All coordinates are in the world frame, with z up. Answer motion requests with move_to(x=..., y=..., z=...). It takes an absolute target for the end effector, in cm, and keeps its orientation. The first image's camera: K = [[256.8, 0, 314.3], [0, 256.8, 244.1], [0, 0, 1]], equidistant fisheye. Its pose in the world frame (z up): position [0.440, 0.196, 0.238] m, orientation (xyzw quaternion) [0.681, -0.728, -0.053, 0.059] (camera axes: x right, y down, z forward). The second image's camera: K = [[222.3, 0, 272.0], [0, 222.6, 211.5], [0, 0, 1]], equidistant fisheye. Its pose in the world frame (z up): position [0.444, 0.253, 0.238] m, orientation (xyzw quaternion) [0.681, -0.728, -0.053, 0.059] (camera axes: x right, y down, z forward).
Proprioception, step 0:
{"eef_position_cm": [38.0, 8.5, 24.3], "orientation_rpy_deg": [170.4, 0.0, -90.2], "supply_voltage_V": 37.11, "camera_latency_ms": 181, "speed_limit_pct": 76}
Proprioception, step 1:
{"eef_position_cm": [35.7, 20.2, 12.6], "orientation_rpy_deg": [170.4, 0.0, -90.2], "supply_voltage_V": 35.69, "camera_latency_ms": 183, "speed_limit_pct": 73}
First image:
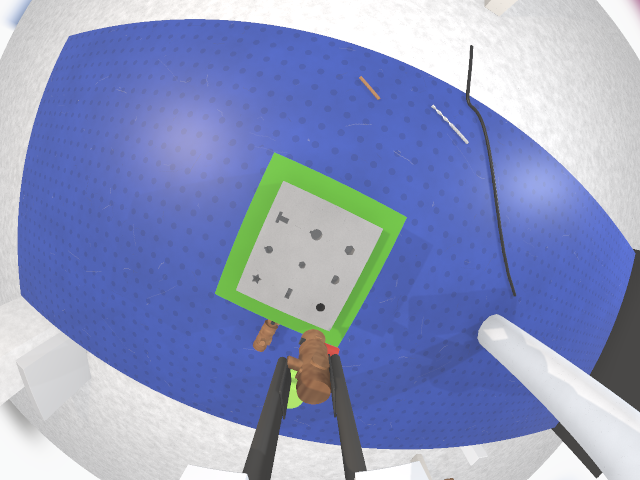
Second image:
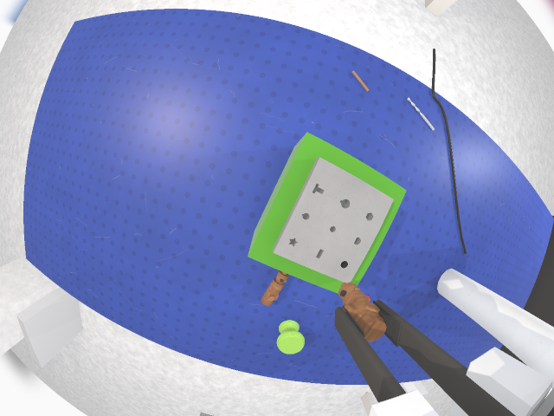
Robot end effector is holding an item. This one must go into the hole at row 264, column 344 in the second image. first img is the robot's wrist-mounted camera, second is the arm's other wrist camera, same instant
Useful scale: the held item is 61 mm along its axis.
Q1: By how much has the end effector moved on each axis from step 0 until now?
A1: [-2.3, 11.7, -11.7]
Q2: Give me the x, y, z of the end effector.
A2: [35.7, 20.2, 12.6]
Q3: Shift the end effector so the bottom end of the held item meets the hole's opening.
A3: move_to(x=36.6, y=19.6, z=10.7)
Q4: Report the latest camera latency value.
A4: 183 ms
